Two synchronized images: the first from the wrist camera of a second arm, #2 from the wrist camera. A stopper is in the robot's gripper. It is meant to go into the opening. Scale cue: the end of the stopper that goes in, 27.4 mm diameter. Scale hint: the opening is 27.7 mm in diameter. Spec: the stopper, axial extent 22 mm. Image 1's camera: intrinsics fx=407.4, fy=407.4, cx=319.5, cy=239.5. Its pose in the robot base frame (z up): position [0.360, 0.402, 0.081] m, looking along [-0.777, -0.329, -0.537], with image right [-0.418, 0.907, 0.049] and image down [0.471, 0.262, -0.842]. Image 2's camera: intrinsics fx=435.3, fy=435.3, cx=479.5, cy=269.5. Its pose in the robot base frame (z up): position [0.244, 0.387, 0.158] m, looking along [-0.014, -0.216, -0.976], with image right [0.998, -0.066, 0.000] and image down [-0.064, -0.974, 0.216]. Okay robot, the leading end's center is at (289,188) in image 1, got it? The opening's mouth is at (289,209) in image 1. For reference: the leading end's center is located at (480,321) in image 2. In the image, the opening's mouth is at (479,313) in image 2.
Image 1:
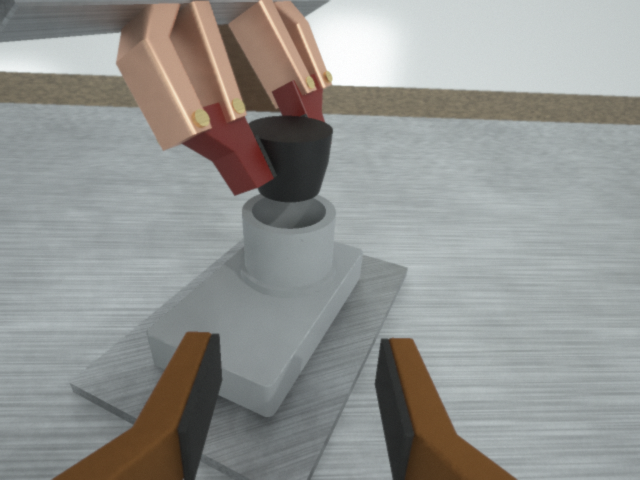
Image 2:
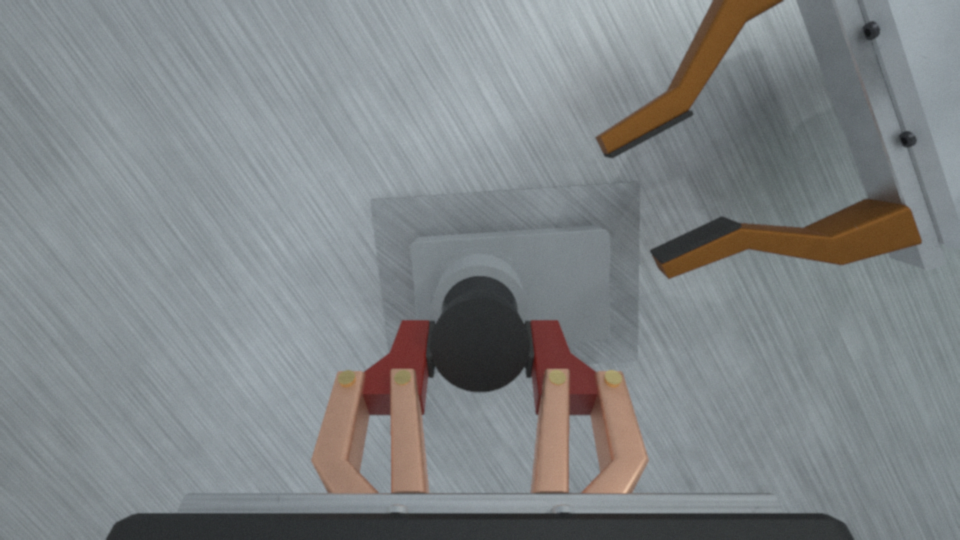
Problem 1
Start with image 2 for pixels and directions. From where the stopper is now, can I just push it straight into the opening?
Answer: Yes. It's lined up and straight, so slide it straight in.
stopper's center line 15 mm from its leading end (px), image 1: (289,148)
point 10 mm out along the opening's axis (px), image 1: (289,185)
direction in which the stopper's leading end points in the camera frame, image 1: [-0.05, 0.84, 0.54]
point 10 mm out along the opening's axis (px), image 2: (479,322)
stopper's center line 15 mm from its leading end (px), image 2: (480,337)
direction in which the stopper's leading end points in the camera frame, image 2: [0.00, -0.22, 0.98]
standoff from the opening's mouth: 9 mm
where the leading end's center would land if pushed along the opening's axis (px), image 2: (480,313)
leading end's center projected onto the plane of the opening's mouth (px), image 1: (289,209)
